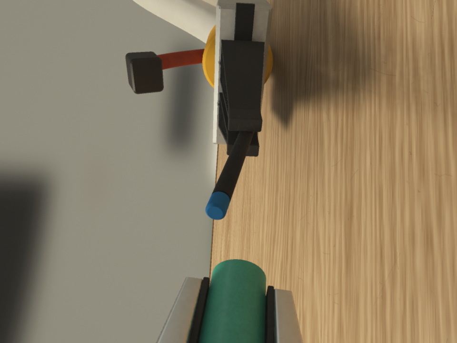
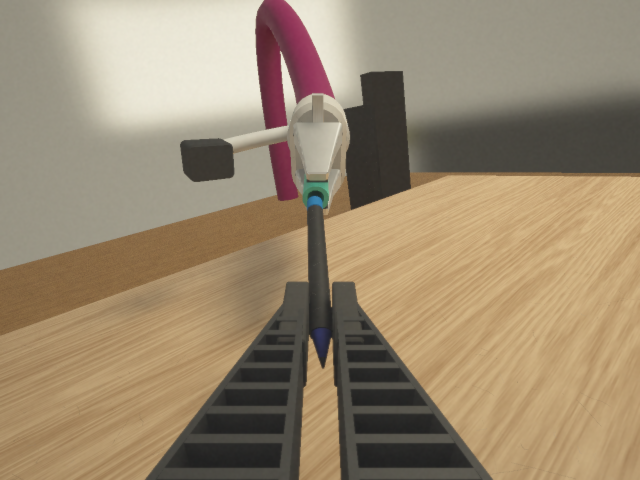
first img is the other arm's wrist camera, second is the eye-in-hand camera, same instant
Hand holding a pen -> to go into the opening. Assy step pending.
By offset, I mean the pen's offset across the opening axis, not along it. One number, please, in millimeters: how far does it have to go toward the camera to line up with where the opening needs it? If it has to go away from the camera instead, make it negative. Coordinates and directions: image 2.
-11.7 mm
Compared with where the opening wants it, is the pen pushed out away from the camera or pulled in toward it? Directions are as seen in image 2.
Pulled in
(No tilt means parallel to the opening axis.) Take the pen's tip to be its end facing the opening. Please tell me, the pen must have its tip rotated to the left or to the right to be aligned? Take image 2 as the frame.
To the right.
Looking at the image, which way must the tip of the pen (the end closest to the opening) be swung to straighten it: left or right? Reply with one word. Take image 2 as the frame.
right
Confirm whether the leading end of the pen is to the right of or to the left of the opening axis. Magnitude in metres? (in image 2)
Left, 0.0006 m
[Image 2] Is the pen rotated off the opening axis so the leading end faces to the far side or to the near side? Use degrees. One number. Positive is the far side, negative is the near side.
-5
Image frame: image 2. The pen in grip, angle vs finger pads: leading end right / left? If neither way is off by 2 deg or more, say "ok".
Left
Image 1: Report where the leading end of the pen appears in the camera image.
(214, 213)
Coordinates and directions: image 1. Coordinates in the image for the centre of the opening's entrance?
(238, 277)
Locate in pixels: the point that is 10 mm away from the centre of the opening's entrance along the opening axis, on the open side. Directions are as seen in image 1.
(241, 252)
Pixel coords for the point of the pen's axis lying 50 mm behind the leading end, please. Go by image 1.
(238, 153)
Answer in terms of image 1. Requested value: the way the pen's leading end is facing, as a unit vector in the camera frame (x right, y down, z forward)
[-0.21, 0.50, -0.84]
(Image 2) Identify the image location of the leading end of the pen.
(314, 201)
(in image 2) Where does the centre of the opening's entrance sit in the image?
(315, 198)
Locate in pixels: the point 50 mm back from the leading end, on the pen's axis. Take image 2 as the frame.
(317, 266)
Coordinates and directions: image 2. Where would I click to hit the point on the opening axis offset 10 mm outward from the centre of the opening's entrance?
(315, 206)
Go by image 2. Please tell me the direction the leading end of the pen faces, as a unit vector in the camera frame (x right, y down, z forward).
[-0.04, -0.61, 0.79]
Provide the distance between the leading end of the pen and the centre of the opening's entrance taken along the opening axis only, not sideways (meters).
0.0275 m
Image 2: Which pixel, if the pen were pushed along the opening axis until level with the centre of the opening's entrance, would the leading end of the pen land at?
(315, 180)
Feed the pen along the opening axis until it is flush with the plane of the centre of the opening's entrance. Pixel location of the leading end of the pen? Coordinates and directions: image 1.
(200, 272)
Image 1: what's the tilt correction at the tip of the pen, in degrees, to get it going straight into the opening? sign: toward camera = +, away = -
-2°
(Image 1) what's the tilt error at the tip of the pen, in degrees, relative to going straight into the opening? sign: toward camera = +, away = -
+2°
